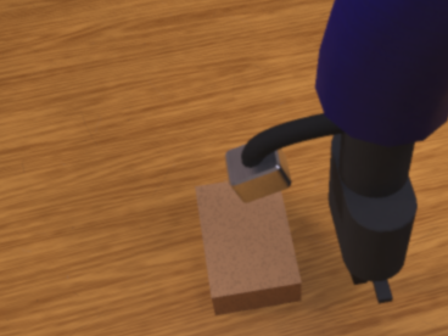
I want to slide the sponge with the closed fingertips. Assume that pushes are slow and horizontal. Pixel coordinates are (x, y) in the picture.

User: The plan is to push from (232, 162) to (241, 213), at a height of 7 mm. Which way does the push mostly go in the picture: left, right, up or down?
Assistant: down

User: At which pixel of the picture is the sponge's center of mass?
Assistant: (247, 242)

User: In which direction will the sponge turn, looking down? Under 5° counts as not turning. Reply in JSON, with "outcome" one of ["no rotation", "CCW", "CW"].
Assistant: {"outcome": "no rotation"}
